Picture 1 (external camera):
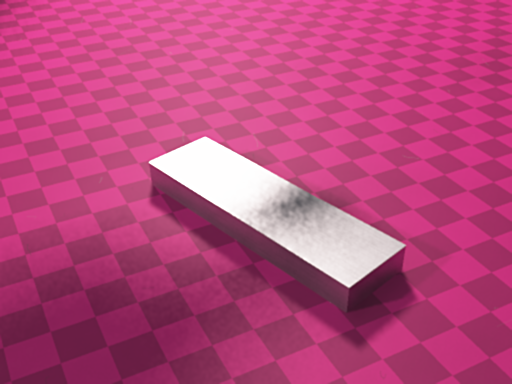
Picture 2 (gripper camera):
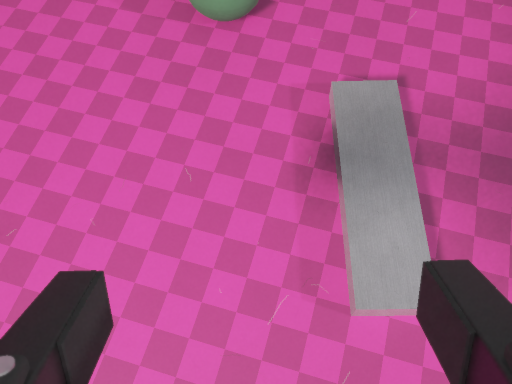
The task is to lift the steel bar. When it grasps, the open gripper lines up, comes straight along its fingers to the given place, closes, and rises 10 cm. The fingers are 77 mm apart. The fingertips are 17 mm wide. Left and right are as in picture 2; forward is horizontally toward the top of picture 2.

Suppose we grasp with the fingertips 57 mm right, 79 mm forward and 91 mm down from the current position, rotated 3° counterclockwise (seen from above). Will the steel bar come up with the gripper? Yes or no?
Yes
